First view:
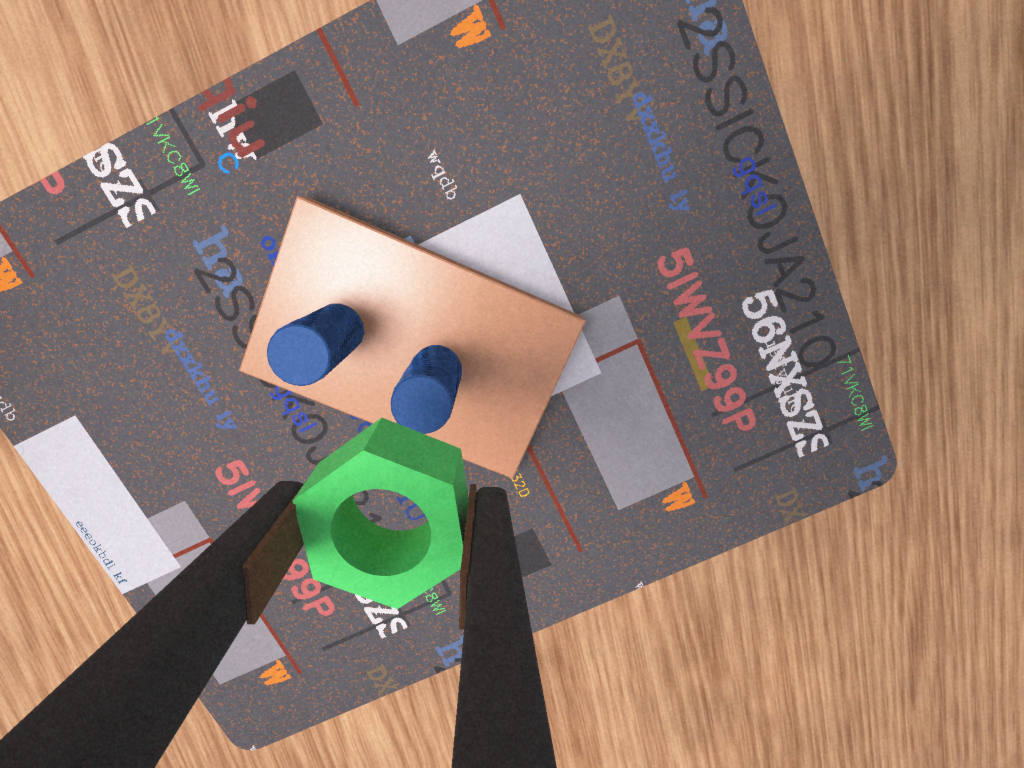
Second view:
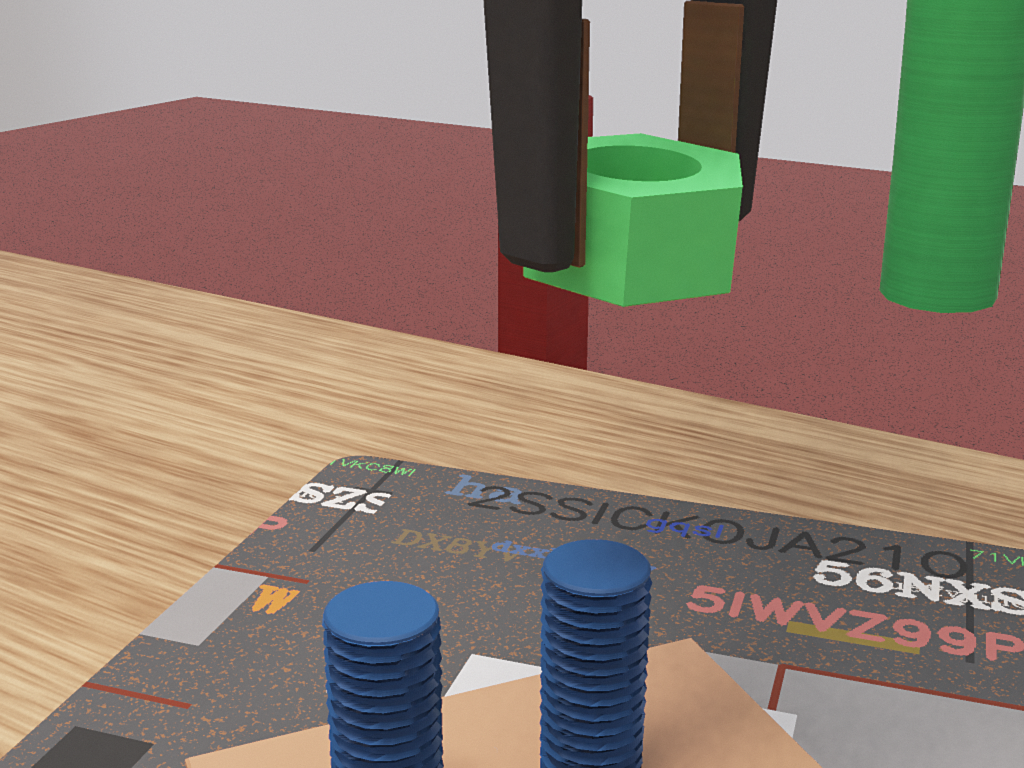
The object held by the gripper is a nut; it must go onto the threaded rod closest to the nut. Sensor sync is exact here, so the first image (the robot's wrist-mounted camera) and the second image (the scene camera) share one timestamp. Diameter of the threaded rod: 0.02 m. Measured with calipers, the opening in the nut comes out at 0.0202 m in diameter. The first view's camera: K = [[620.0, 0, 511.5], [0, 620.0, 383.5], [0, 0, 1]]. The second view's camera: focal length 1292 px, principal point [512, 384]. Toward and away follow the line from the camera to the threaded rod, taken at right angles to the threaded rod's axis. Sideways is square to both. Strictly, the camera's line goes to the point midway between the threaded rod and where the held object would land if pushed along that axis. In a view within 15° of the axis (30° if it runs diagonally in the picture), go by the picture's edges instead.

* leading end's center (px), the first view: [397, 491]
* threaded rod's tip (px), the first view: [421, 405]
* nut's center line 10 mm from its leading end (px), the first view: [388, 515]
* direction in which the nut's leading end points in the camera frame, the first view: [0.02, -0.33, 0.94]
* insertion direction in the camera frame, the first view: [-0.02, -0.26, 0.97]
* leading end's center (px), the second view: [628, 265]
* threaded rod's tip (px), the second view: [596, 563]
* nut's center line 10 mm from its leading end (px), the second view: [633, 205]
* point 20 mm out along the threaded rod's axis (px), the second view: [599, 460]
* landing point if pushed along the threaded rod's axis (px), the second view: [617, 568]
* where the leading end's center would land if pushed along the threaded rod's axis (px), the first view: [425, 416]
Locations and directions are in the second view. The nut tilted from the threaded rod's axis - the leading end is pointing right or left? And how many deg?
2° left
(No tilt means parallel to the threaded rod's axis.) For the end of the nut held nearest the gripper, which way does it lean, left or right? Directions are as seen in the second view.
right
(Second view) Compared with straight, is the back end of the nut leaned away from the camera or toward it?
Toward the camera
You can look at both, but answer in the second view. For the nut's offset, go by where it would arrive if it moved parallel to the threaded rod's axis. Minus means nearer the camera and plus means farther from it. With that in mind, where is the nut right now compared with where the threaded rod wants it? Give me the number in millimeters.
-1.4 mm
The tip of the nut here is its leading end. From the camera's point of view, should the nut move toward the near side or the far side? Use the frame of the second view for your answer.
Toward the far side.
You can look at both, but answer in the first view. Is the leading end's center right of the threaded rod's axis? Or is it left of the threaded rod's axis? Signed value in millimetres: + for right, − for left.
2.6
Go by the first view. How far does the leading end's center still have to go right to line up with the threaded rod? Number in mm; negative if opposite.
-2.6
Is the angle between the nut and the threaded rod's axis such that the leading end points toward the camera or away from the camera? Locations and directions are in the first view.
toward
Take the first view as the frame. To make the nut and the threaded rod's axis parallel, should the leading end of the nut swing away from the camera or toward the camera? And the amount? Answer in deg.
5° away
